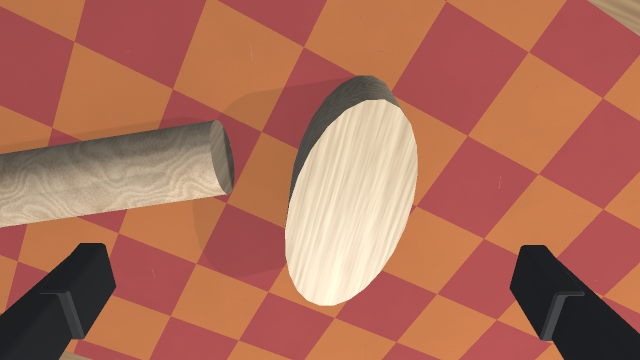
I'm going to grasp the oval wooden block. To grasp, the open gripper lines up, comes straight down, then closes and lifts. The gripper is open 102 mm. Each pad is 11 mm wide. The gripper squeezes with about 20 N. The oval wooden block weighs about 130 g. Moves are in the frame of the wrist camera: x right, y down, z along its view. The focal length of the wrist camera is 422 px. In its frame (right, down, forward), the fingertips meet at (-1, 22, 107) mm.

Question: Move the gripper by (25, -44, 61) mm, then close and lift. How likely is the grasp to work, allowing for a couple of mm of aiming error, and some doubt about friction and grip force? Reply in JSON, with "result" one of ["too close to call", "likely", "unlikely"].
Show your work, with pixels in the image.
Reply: Open fingertips: (250, 123) and (505, 125)
Their height above the table: 52 mm
Way in: clear.
Between the pads: nothing. They close 9 mm short of it.
Answer: {"result": "unlikely"}

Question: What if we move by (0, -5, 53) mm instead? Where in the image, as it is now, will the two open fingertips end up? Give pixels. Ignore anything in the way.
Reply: (180, 225) and (450, 226)

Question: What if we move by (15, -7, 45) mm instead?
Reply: (215, 220) and (498, 222)

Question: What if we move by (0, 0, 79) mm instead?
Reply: (200, 229) and (432, 230)

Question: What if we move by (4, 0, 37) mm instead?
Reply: (177, 243) and (475, 244)

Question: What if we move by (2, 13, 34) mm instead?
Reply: (168, 283) and (474, 284)

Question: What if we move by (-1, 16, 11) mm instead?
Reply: (126, 316) and (490, 317)
